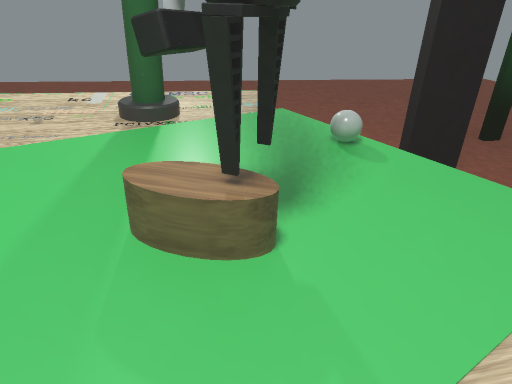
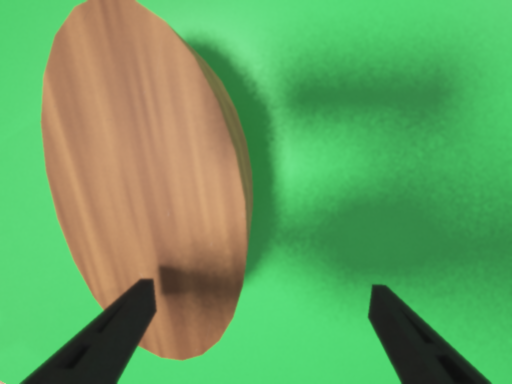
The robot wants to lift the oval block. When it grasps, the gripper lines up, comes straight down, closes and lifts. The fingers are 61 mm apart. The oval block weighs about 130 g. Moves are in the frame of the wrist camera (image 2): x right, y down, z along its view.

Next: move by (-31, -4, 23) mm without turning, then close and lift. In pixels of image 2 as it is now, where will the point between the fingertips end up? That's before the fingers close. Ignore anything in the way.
(176, 261)

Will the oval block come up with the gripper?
Yes.
